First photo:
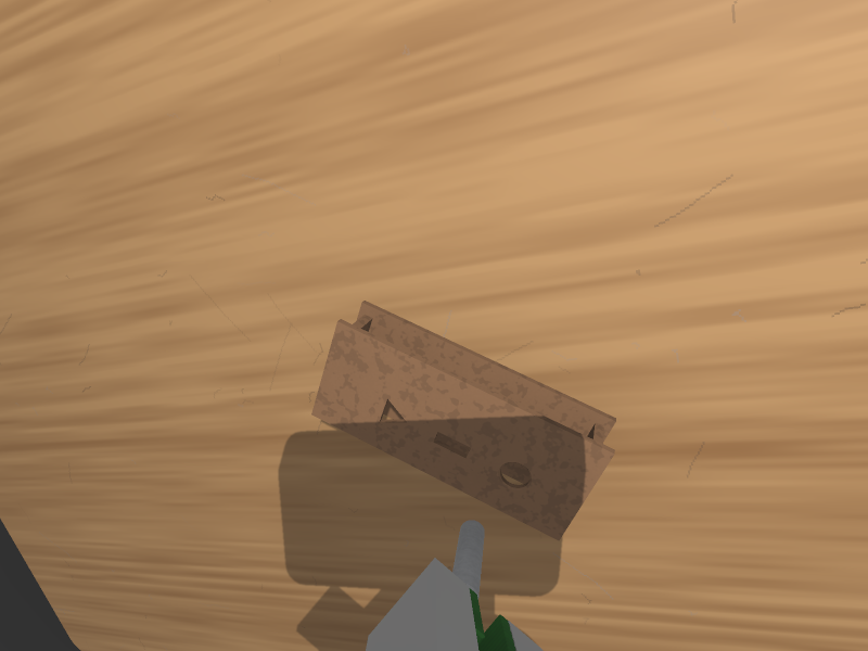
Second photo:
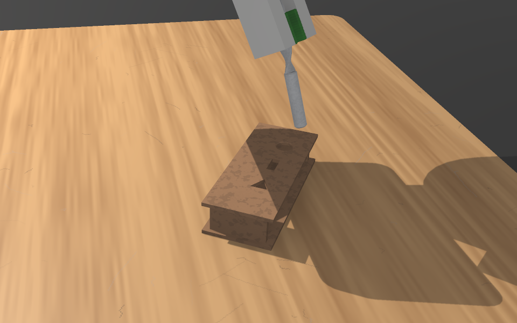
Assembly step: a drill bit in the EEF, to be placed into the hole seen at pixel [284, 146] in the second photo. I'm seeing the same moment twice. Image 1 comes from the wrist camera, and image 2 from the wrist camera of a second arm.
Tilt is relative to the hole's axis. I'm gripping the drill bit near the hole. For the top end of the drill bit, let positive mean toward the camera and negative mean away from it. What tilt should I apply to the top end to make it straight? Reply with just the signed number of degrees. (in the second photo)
9
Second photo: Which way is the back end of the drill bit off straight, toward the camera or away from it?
Away from the camera, by 9°.
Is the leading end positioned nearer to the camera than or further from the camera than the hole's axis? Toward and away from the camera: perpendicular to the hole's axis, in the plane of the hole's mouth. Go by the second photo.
nearer
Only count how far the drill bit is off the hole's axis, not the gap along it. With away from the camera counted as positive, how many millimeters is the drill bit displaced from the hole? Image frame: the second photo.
-7.3 mm
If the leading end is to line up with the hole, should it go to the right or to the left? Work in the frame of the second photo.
left
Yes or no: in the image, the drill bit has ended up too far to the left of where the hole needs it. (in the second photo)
No
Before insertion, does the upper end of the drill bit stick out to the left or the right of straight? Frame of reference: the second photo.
left
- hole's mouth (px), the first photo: [514, 476]
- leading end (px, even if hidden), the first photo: [472, 530]
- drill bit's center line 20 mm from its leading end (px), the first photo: [466, 572]
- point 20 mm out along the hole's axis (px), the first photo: [500, 522]
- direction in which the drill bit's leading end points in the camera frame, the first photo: [0.14, -0.14, 0.98]
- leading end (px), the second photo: [300, 126]
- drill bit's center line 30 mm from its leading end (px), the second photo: [290, 71]
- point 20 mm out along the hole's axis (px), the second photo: [286, 114]
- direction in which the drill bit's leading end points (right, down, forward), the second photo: [0.21, 0.90, 0.38]
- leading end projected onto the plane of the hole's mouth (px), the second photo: [298, 154]
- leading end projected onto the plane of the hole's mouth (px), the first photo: [486, 490]
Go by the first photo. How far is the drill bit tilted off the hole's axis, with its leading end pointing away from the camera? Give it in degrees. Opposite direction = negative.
16
